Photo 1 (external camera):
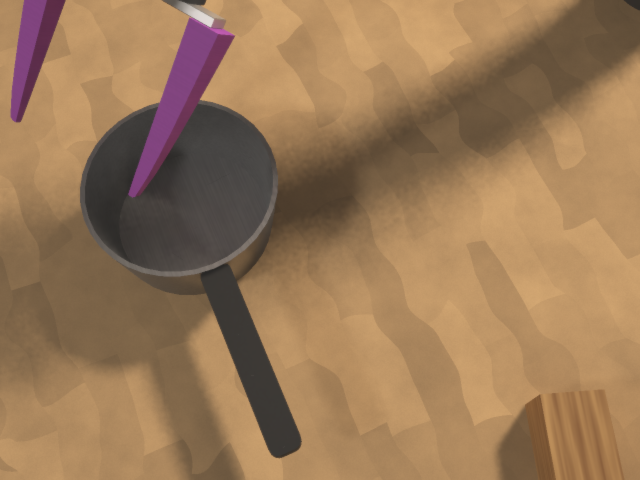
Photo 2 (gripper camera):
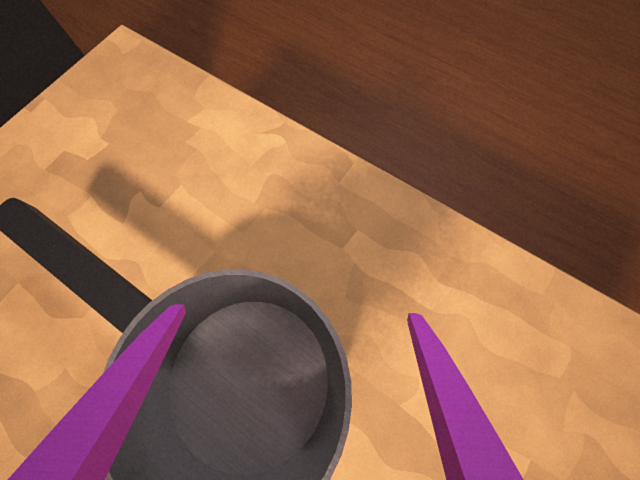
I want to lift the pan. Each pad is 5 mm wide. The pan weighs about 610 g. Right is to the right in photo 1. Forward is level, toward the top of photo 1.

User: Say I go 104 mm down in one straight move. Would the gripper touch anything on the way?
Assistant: No.
